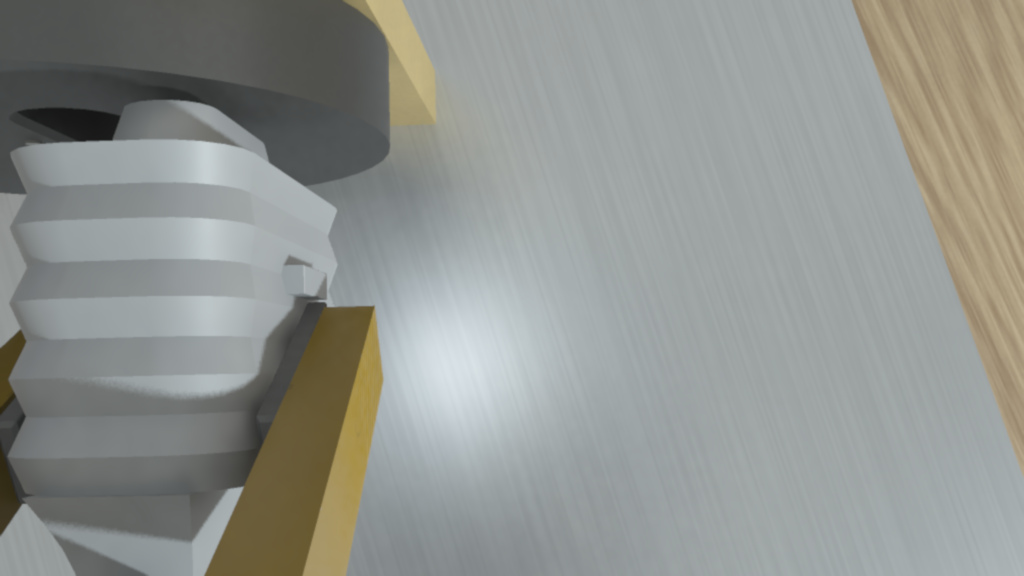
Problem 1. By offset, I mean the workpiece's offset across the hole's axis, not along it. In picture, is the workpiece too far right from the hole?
Yes
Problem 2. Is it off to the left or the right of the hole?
right
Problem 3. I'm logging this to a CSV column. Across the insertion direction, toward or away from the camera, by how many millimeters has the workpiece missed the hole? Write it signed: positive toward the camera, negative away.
18
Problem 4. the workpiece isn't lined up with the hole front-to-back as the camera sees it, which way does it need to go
back, away from the camera
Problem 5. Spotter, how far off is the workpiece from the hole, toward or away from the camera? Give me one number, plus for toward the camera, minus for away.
+18 mm
